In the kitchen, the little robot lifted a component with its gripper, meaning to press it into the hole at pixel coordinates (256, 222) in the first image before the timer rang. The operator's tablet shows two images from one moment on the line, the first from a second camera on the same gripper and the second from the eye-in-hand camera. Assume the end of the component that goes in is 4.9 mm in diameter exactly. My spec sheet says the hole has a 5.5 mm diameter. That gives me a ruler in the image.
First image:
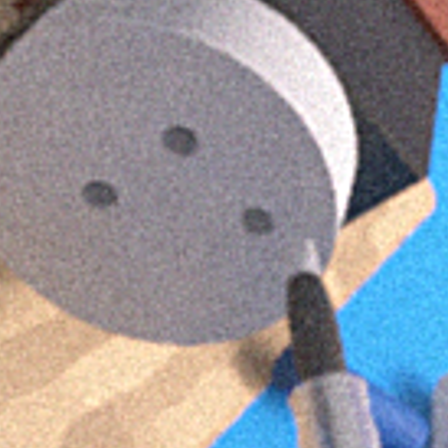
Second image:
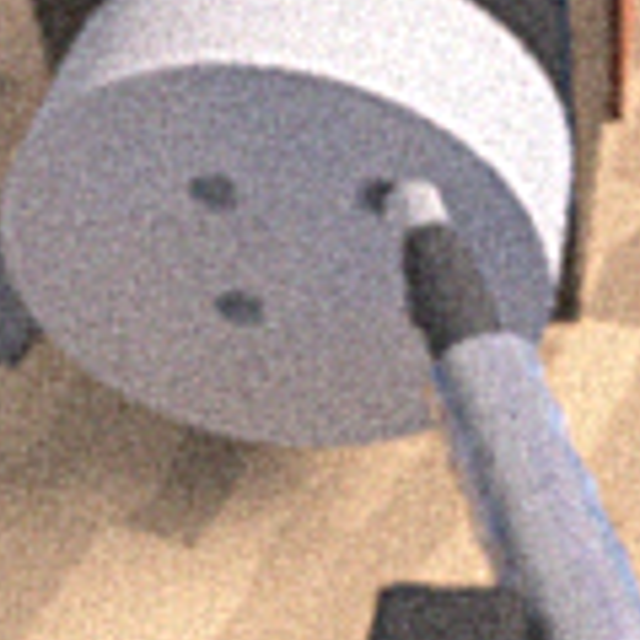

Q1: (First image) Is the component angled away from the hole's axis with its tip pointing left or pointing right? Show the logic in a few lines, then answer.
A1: Tip at (296, 247)
30 mm back along its center line: (334, 425)
If it were straight, that would be at (253, 389)
The difference has a component of 91.1 px right
At about 7.91 px/mm, that's 91.1 / 7.91 = 11.5 mm
Its tail end leans asin(11.5 / 30) = 23° that way, so its tip points left
Answer: Left
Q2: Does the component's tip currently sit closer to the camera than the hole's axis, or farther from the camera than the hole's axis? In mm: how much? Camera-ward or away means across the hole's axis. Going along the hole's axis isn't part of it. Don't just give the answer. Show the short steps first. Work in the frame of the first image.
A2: The first image: tip at (296, 247), hole at (256, 222)
The second image: tip at (410, 201), hole at (383, 200)
Let g be the gap along the axis, d the offset away from the first image's camera, and s the offset to the right in the first image
s ≈ 6.9 mm
In the first image it looks 1.4 mm out along the axis: 0.6 g + 0.8 d - 0.03 s = 1.4
In the second image it looks 2.6 mm across the axis (right is positive): 0.76 d + 0.65 s = 2.6
Solving: g = 6.0 mm, d = -2.5 mm
Answer: Closer, 2.5 mm
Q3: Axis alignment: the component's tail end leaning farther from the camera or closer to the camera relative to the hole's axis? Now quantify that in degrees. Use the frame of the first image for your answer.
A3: Farther, 10 degrees
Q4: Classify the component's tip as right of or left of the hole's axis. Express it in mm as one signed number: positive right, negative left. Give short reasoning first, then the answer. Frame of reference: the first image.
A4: Tip at (296, 247), hole at (256, 222)
Gap along the axis ≈ 6.1 mm
Pushed straight in, it lands at (304, 224)
Its miss has a component of 45.6 px right
Scale that way ≈ 6.57 px/mm
Offset = 45.6 / 6.57 = 6.9 mm
Answer: 6.9
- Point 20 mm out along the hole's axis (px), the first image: (225, 304)
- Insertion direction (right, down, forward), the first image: [0.09, -0.55, 0.83]
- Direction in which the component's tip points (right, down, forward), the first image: [-0.23, -0.74, 0.63]
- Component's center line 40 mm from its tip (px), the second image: (534, 509)
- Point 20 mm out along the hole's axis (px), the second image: (343, 354)
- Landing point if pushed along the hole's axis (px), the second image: (420, 158)
